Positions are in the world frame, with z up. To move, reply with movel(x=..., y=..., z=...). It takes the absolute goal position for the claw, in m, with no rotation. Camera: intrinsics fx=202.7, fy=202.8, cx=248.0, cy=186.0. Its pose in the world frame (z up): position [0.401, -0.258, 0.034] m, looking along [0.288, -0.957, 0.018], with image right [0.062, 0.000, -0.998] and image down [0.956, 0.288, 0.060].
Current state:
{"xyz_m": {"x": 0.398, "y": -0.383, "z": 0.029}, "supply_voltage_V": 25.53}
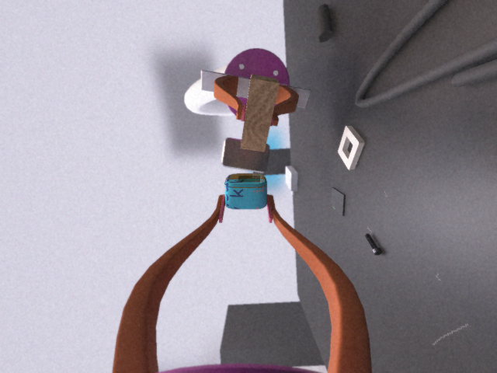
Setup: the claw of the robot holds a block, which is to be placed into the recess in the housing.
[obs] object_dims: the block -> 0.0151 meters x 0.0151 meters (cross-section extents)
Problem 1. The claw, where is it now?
{"x": 0.398, "y": -0.383, "z": 0.029}
